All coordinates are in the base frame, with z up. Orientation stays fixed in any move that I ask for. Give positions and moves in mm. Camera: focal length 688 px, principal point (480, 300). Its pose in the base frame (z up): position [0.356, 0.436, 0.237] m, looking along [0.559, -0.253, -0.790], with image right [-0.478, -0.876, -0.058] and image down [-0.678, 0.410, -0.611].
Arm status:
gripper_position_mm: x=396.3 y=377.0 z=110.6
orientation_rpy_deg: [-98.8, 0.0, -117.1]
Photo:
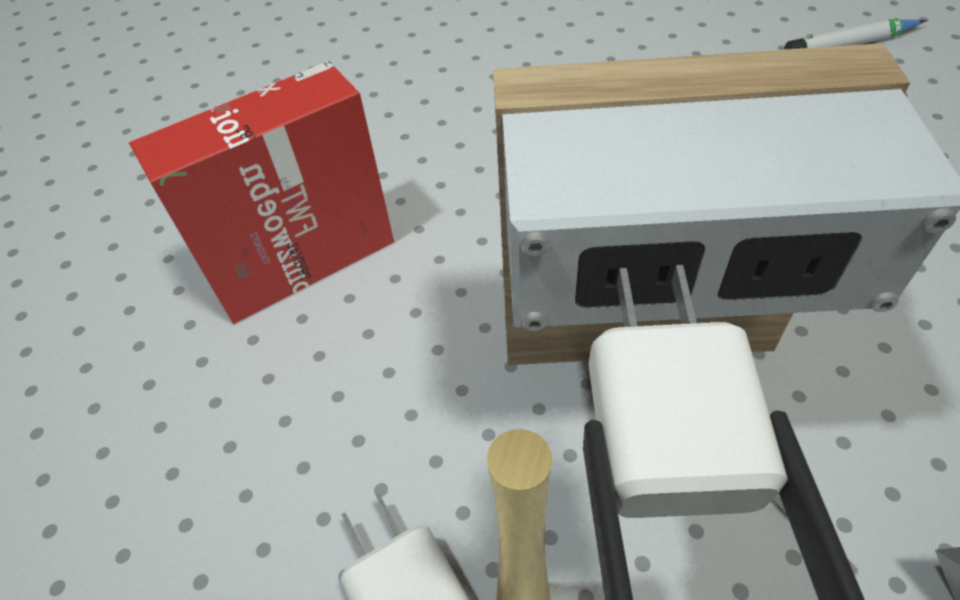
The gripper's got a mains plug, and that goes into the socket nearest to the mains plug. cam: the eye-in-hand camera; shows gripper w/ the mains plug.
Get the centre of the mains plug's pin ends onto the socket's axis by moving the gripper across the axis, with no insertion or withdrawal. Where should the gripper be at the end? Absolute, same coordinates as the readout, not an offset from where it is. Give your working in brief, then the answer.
Now at x=396.3 y=377.0 z=110.6
Move by x=0.1 y=0.2 z=-10.3
x: 396.3 + 0.1 = 396.4
y: 377.0 + 0.2 = 377.2
z: 110.6 - 10.3 = 100.3
Final answer: x=396.4 y=377.2 z=100.3
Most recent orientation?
[-98.8, 0.0, -117.1]
